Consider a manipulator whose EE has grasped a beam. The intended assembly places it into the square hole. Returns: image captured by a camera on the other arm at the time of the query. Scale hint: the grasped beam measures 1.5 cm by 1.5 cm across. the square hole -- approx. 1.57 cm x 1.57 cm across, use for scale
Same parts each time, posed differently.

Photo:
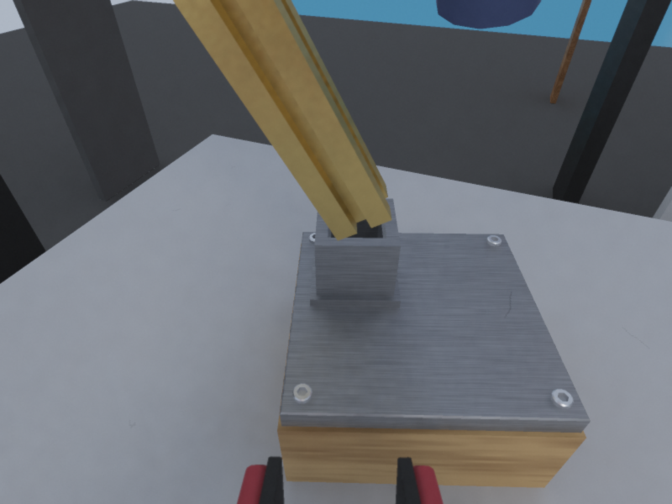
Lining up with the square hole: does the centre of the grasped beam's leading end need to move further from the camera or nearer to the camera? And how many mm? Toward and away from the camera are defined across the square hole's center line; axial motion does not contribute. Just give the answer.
Further, 15 mm
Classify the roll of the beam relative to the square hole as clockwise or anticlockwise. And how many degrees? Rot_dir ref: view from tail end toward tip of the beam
Anticlockwise, 0.8°

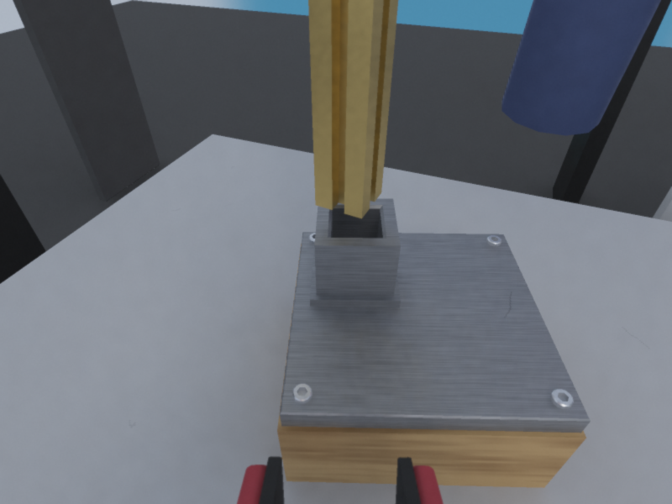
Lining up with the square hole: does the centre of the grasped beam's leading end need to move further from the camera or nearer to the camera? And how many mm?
0 mm
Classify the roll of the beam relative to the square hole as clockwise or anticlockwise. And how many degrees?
Clockwise, 25.5°

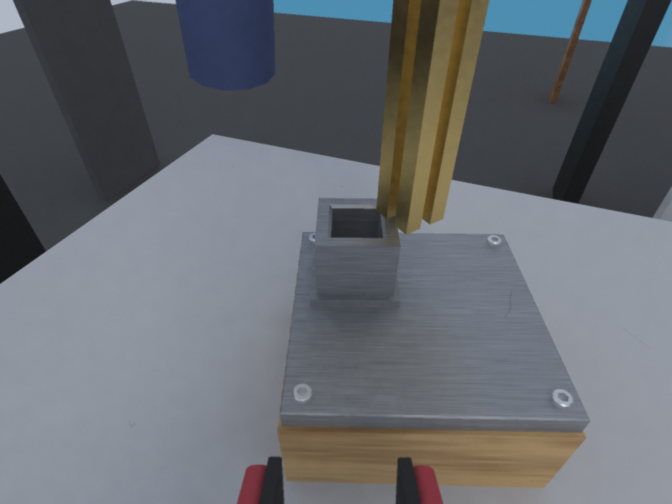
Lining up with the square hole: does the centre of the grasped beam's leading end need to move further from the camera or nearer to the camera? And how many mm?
Nearer, 5 mm
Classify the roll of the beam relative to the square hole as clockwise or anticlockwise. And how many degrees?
Anticlockwise, 33.4°

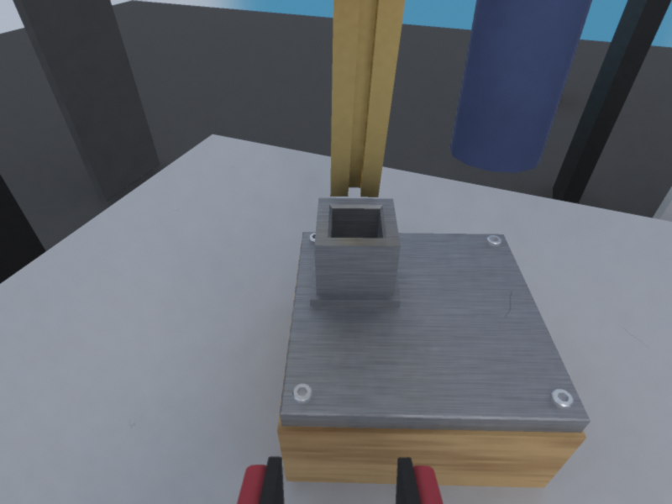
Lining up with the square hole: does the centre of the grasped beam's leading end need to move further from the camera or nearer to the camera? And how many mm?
Nearer, 12 mm
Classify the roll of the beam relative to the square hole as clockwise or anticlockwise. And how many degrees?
Anticlockwise, 0.7°

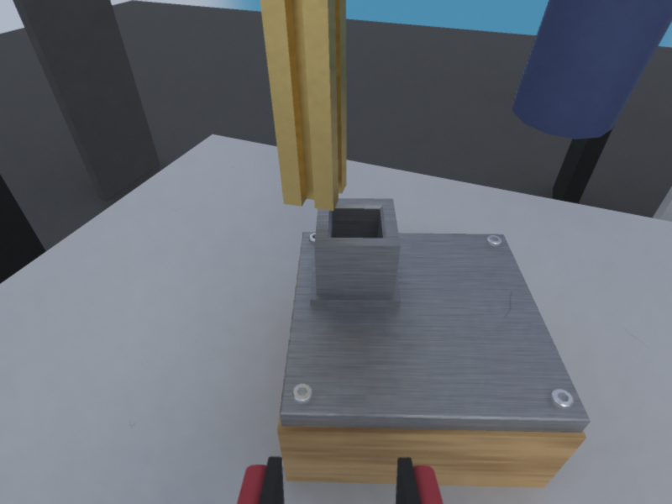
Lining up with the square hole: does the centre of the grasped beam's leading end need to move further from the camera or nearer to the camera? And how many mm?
0 mm
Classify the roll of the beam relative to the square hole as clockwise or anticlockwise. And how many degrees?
Clockwise, 14.5°

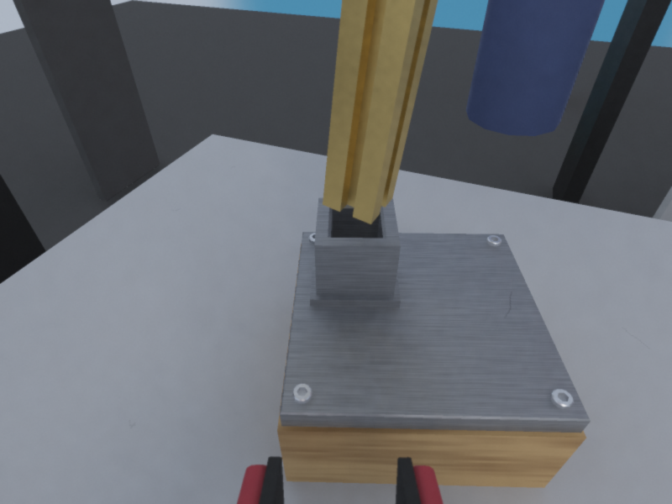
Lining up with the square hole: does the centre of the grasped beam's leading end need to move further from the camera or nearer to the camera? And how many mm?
Further, 6 mm
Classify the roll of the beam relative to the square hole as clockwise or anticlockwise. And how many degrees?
Clockwise, 27.5°

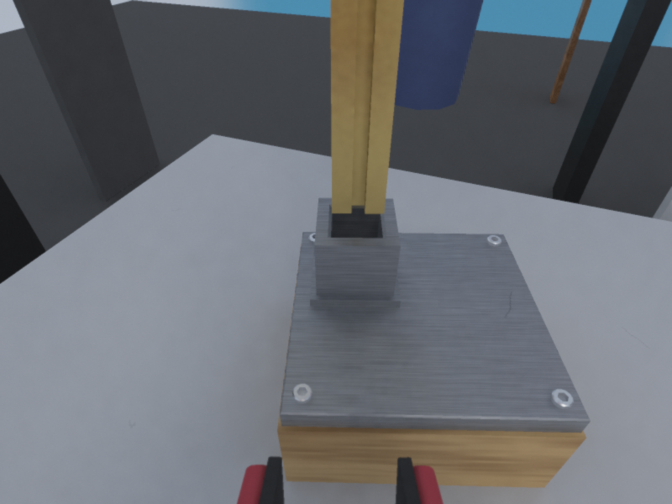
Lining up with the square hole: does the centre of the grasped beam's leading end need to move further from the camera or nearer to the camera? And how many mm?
0 mm
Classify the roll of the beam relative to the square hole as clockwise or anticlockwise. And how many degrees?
0.0°

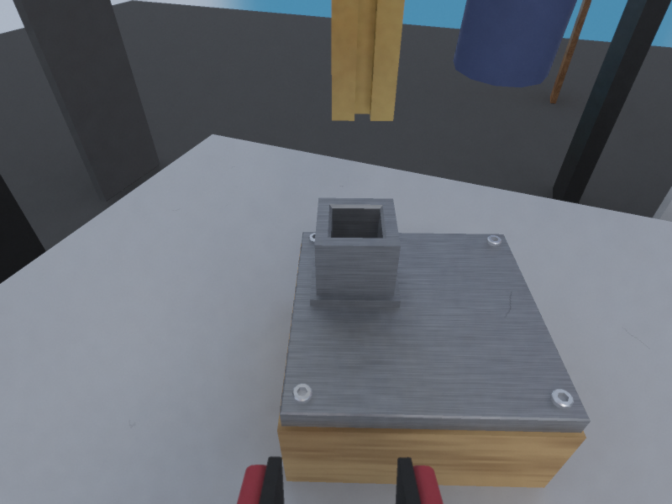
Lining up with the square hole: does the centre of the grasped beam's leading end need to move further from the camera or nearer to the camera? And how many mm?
0 mm
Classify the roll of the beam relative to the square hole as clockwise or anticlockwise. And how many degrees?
0.0°
